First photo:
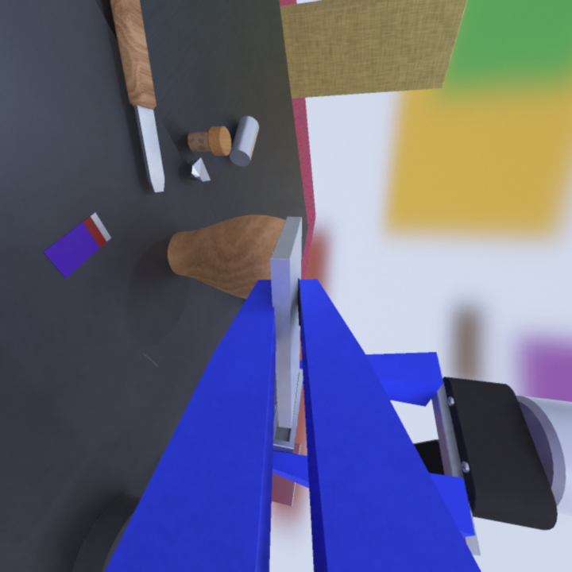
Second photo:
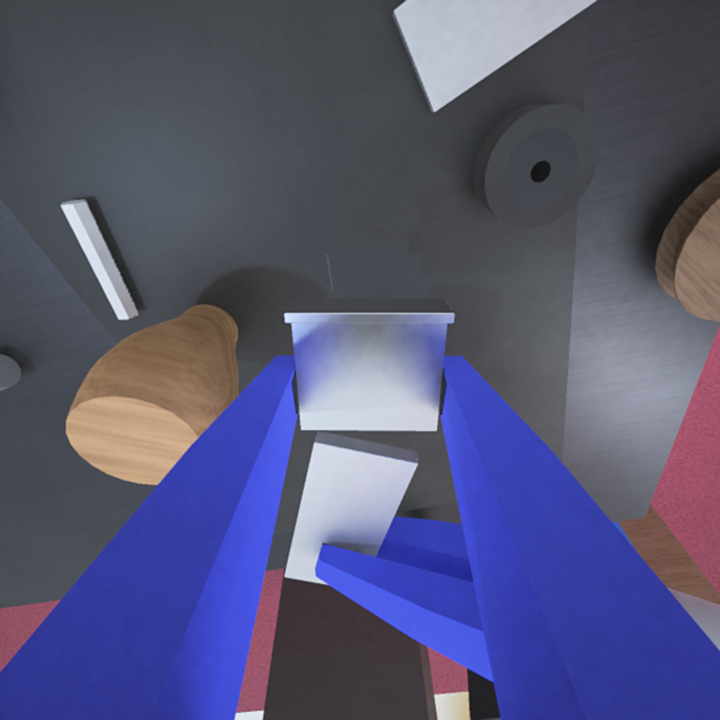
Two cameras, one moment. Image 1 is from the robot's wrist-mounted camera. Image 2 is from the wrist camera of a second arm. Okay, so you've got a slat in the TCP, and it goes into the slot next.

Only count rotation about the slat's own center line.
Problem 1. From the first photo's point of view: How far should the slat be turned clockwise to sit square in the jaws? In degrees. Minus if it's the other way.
-8
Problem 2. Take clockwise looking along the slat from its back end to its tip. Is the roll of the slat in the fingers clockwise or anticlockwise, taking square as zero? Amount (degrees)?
8° clockwise
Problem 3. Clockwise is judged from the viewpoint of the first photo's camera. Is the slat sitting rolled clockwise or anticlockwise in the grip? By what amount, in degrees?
8° clockwise
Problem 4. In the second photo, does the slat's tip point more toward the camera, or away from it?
toward
